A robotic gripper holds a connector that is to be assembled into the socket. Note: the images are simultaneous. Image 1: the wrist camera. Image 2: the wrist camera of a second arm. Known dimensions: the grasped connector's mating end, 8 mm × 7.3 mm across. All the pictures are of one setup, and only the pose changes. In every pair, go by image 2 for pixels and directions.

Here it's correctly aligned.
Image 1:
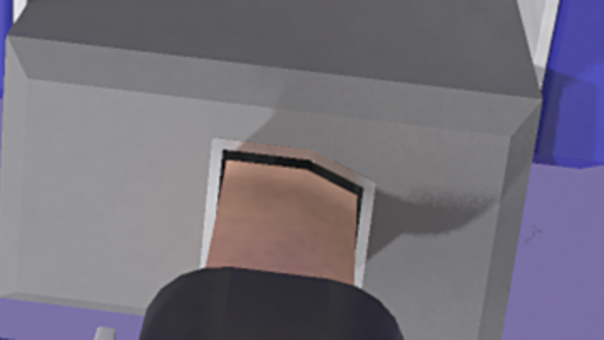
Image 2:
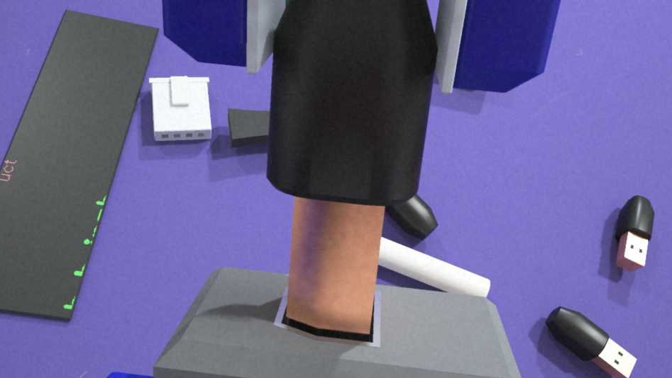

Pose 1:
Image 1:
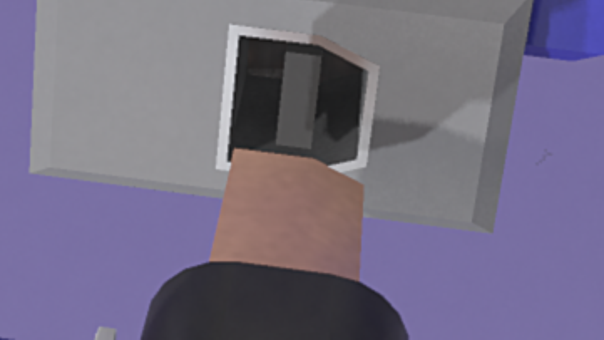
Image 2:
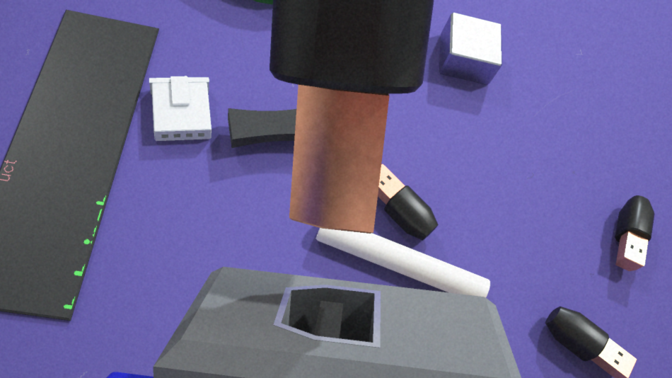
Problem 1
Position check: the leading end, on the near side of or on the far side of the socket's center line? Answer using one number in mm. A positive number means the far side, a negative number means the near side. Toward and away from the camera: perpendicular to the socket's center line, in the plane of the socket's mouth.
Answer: 2.3

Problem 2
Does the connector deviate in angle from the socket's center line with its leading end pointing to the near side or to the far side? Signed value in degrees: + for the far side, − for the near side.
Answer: 0

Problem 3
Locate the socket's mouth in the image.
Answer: (329, 311)

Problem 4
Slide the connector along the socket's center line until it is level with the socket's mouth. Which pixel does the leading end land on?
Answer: (325, 298)

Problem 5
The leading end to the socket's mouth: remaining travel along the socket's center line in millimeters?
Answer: 8.6 mm

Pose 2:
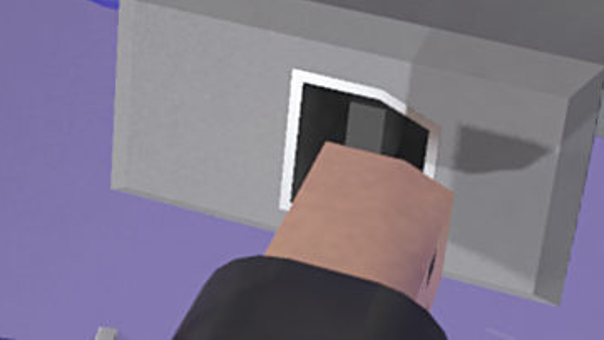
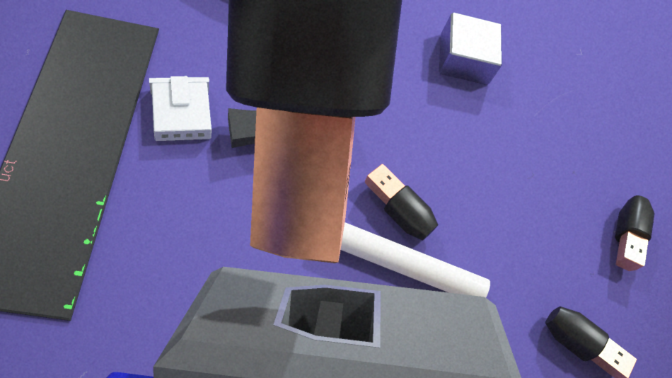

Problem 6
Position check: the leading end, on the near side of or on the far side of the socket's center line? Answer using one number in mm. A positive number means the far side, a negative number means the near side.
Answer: -1.2

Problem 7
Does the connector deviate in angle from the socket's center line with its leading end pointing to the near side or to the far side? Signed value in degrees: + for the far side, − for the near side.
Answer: 0

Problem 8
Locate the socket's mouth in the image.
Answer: (329, 311)

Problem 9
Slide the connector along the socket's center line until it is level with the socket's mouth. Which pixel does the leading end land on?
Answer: (293, 315)

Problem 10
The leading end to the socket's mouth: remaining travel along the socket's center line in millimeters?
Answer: 7.3 mm

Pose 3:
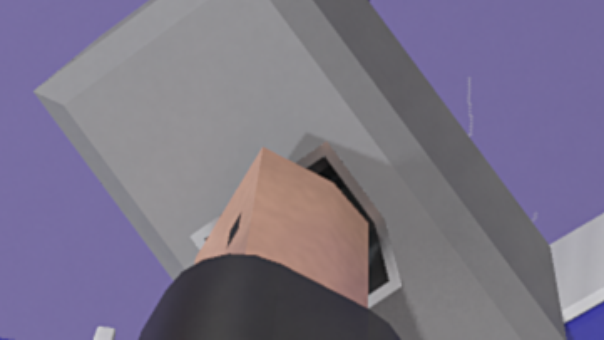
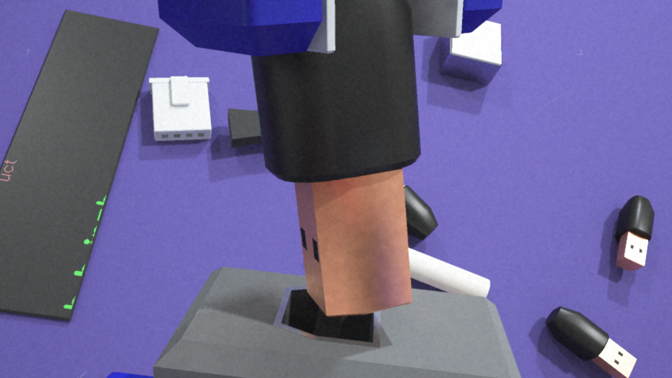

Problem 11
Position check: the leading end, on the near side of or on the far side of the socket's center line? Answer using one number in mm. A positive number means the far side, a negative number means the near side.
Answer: -0.6

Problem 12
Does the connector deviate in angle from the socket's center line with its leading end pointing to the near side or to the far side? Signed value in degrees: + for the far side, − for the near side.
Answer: -4

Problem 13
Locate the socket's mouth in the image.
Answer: (329, 311)

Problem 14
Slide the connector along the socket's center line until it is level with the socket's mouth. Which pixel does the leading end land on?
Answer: (353, 317)

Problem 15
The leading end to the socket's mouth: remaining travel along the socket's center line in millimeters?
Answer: 2.1 mm

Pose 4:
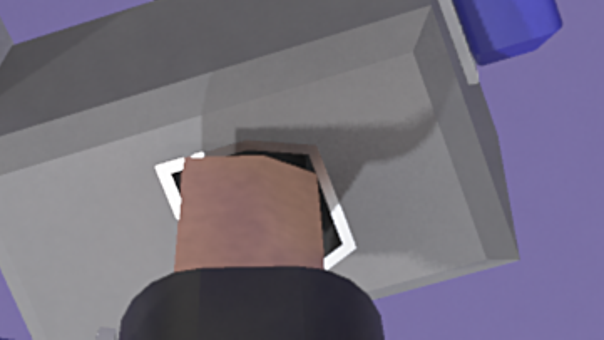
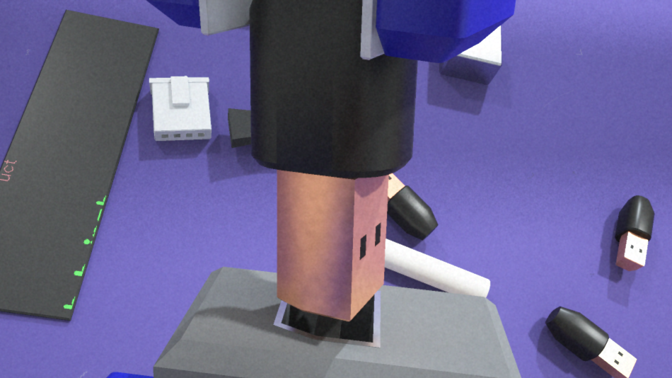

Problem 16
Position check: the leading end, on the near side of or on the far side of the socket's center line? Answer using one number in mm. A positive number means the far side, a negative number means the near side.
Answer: -1.5

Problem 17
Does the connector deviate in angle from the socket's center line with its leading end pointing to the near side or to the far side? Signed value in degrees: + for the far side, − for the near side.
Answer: -4

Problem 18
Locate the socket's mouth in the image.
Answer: (329, 311)

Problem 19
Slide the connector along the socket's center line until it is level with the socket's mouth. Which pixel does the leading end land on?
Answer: (326, 319)

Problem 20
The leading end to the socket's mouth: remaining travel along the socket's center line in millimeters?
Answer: 2.4 mm
